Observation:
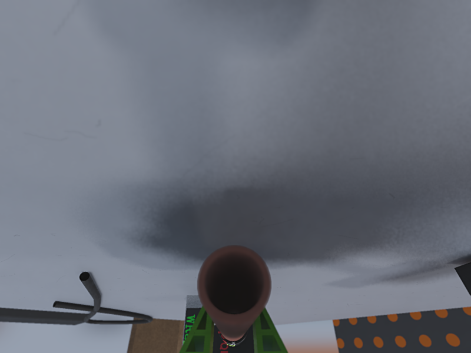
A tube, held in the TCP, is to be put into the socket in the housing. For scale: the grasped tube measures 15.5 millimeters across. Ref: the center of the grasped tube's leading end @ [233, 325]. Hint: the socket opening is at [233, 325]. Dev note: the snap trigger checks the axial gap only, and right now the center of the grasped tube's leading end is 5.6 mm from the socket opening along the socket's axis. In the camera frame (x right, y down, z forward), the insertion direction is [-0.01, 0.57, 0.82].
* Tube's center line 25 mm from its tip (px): [233, 320]
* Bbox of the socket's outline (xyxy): [219, 310, 246, 341]
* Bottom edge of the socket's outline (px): [233, 341]
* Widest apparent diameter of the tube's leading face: 31 px
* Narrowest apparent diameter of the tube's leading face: 27 px
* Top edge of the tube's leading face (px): [233, 309]
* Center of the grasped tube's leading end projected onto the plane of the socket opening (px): [233, 325]
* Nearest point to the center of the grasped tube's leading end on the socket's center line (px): [233, 325]

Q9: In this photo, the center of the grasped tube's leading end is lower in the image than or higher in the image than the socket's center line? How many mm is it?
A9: 0.0 mm

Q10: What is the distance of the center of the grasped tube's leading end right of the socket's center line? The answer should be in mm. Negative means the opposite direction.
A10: 0.0

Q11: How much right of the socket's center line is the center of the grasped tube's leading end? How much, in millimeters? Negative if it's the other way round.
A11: 0.0

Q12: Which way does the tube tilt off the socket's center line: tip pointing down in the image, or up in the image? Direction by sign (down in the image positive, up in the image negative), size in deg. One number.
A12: 0
